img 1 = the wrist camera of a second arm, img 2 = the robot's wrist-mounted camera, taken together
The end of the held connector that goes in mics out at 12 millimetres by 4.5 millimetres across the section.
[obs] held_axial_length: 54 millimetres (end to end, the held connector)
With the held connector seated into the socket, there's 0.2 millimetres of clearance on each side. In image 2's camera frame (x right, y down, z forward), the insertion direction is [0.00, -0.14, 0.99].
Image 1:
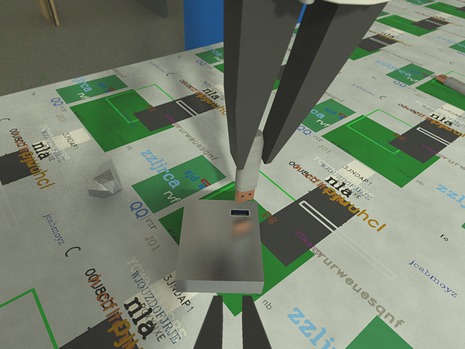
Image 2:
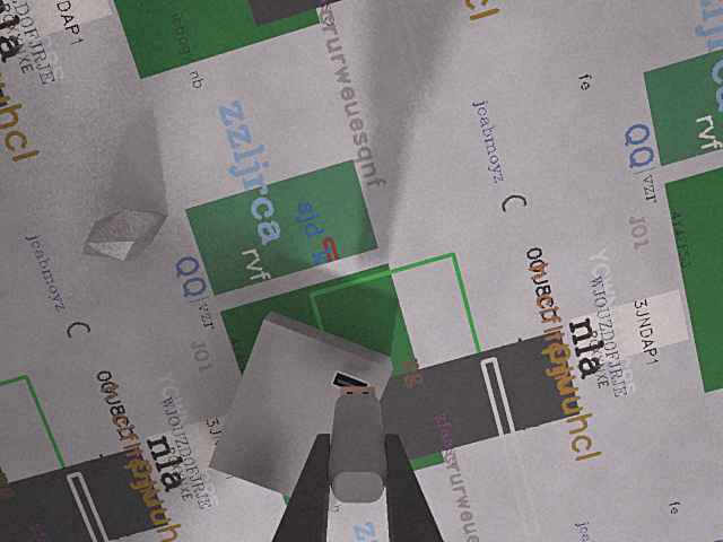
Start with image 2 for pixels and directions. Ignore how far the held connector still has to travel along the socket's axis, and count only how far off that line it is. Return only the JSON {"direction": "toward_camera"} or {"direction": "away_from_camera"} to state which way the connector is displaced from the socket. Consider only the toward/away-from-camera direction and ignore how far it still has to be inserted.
{"direction": "toward_camera"}
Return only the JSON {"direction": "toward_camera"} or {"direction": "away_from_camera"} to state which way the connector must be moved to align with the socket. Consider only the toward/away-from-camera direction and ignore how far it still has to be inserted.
{"direction": "away_from_camera"}
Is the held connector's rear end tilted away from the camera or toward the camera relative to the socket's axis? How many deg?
toward, 0.1°
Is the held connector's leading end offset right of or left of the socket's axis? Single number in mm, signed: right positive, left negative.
+3
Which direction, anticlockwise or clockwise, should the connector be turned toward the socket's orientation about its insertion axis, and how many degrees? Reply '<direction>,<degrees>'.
clockwise,21.7
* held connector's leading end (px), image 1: (244, 198)
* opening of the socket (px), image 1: (239, 212)
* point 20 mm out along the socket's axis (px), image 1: (242, 192)
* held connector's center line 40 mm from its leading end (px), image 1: (249, 152)
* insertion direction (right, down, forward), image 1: [-0.06, 0.73, 0.68]
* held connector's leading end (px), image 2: (357, 392)
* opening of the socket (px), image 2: (350, 383)
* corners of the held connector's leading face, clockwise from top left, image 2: (340, 386), (375, 386), (374, 398), (340, 398)
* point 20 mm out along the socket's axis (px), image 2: (349, 407)
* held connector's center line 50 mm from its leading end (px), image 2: (357, 477)
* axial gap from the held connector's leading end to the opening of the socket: 11 mm
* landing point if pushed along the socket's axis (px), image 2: (357, 380)
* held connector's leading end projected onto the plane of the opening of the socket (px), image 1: (242, 210)
